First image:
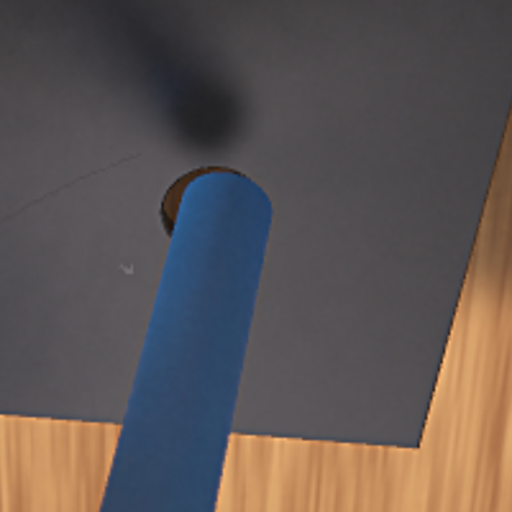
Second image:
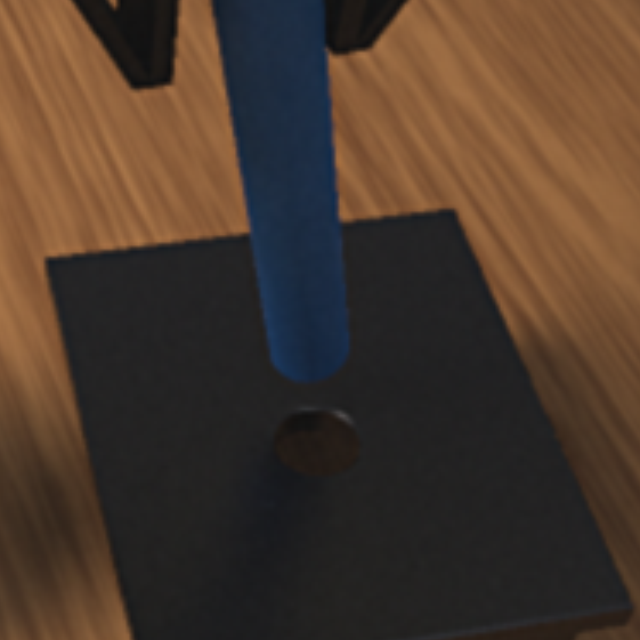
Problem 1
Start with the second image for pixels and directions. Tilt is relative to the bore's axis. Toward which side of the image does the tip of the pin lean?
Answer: Right
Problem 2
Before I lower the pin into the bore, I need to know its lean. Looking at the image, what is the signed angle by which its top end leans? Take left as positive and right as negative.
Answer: 8°
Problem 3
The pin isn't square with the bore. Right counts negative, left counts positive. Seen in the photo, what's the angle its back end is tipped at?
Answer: 8°
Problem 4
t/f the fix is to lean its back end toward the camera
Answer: false
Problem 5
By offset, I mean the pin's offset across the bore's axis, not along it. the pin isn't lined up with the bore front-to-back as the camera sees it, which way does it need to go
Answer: forward, toward the camera
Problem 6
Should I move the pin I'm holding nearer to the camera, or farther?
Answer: I should move it nearer.
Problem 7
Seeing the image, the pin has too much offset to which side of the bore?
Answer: The left
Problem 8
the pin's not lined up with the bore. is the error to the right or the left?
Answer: to the left
